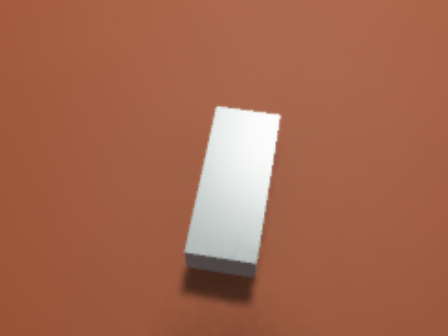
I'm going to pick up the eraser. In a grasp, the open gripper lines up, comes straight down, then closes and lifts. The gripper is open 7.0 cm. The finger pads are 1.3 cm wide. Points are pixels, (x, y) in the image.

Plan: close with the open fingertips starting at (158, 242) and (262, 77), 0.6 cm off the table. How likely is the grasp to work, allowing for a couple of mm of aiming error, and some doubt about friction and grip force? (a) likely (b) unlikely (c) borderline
b
